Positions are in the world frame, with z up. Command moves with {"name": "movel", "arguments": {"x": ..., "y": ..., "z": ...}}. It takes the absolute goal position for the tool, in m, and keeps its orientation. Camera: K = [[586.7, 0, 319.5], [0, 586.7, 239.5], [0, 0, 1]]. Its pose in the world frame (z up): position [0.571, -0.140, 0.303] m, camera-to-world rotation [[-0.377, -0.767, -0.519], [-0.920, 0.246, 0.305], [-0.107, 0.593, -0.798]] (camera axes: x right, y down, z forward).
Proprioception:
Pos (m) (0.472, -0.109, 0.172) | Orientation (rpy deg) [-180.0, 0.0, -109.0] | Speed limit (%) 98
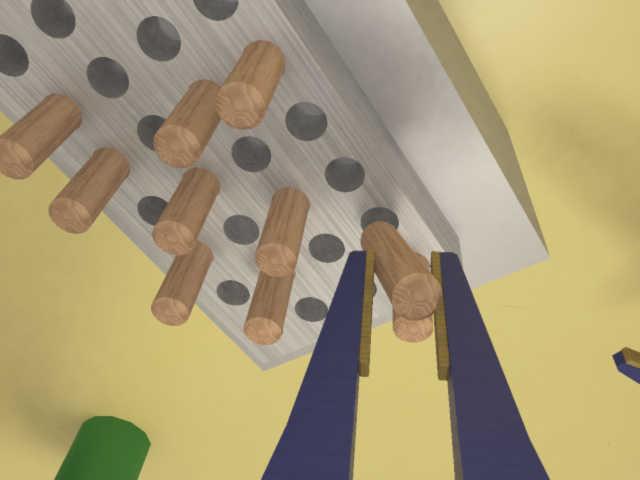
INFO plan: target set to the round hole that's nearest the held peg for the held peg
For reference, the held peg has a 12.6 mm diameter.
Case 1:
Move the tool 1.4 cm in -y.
{"name": "movel", "arguments": {"x": 0.472, "y": -0.123, "z": 0.172}}
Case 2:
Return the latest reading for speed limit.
98%
